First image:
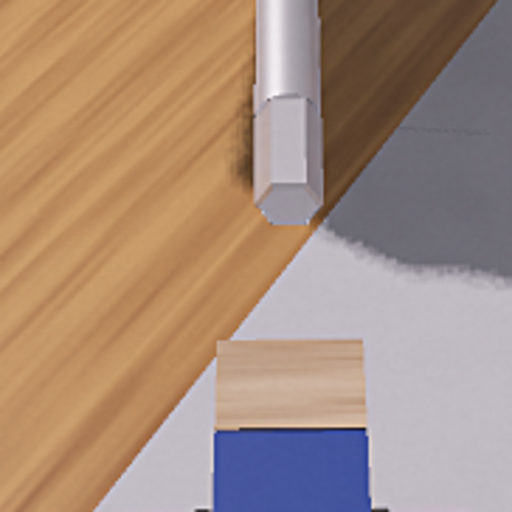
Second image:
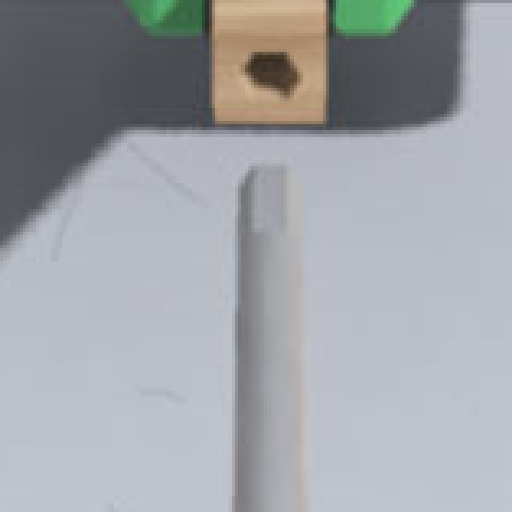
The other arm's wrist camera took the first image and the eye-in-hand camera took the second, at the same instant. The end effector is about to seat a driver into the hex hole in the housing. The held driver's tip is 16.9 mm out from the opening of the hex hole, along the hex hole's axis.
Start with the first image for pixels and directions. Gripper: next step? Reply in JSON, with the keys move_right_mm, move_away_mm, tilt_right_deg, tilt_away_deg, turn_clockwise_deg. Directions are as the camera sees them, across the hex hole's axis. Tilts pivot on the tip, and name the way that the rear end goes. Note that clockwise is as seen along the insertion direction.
{"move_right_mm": 0.0, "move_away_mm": 0.0, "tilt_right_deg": 0, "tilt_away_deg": 0, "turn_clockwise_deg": 0}
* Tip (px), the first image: (288, 207)
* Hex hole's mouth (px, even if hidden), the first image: (290, 381)
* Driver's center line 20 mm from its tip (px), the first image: (287, 37)
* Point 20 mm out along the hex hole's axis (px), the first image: (288, 178)
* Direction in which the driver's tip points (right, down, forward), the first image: [0.01, 0.68, -0.73]
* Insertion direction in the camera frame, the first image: [0.01, 0.68, -0.73]
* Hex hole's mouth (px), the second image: (269, 77)
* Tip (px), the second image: (269, 185)
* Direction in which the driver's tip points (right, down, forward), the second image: [-0.02, -0.67, 0.74]
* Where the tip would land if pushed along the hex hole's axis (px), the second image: (269, 77)
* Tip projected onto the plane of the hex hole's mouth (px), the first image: (290, 381)
